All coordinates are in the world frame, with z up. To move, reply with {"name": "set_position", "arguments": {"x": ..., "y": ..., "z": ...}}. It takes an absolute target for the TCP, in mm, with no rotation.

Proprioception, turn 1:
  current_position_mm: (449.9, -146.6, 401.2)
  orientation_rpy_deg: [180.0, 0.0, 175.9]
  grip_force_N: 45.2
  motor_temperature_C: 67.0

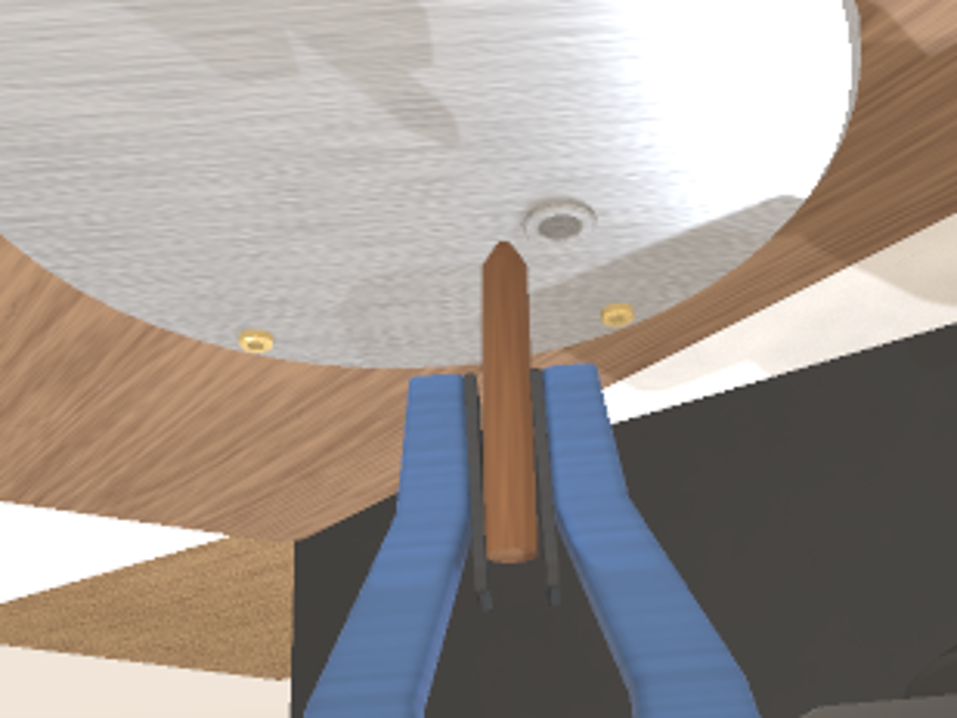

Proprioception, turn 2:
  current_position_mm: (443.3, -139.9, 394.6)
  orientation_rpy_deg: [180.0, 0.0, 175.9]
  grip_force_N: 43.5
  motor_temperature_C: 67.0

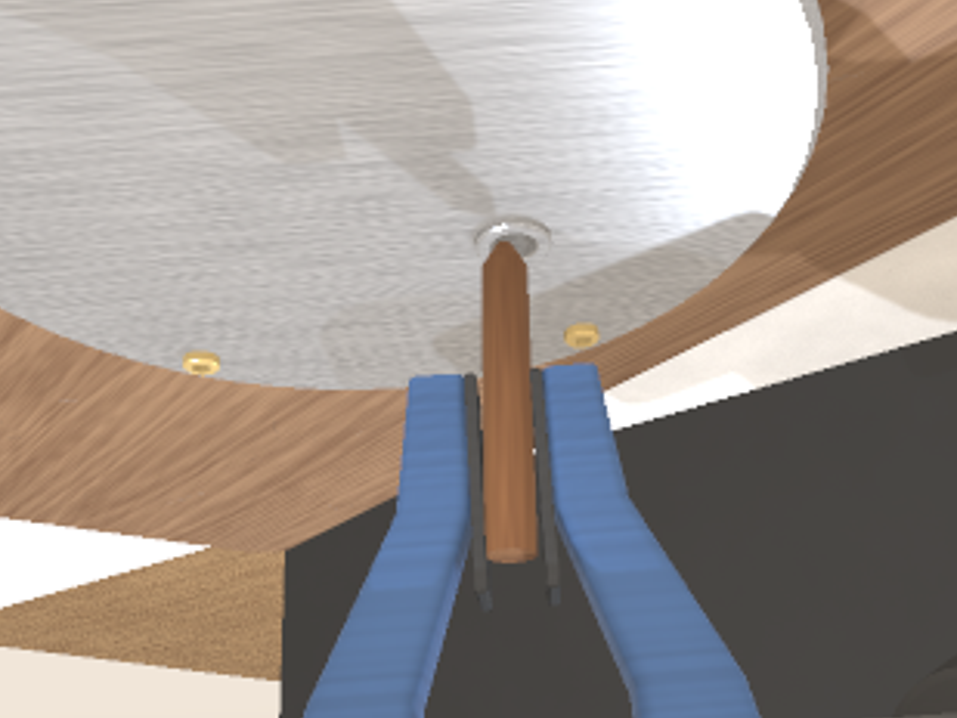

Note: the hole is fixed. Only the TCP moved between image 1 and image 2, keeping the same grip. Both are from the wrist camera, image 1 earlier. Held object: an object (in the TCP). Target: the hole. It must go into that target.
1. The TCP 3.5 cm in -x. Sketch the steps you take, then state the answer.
Now at (443.3, -139.9, 394.6)
Move by (-35.0, 0.0, 0.0)
x: 443.3 - 35.0 = 408.3
y: -139.9 + 0.0 = -139.9
z: 394.6 + 0.0 = 394.6
So: {"name": "set_position", "arguments": {"x": 408.3, "y": -139.9, "z": 394.6}}
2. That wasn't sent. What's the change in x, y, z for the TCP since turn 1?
(-6.6, 6.7, -6.6)
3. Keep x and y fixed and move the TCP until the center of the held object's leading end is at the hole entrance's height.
{"name": "set_position", "arguments": {"x": 443.3, "y": -139.9, "z": 392.8}}
